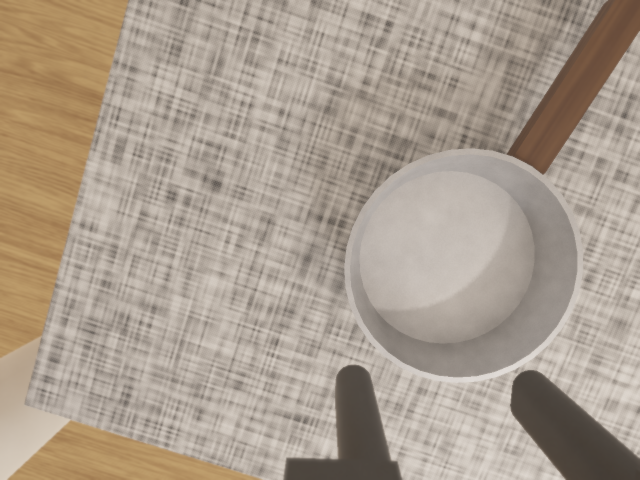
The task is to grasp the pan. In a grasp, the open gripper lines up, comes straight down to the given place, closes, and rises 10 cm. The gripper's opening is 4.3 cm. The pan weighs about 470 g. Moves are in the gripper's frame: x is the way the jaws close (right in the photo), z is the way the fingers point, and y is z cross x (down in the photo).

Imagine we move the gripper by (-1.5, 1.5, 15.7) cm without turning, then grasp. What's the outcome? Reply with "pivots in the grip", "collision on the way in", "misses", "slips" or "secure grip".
pivots in the grip

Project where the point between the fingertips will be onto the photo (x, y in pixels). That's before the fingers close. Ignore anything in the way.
(353, 300)

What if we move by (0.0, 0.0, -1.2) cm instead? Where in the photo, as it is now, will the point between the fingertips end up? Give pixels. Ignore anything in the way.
(450, 410)

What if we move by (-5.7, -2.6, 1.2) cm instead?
(262, 294)

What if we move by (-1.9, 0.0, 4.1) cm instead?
(364, 341)

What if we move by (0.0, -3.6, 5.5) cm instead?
(410, 249)

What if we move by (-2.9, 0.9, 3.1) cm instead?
(340, 372)

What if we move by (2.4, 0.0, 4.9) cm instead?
(464, 337)

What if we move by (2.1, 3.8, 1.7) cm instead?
(479, 469)
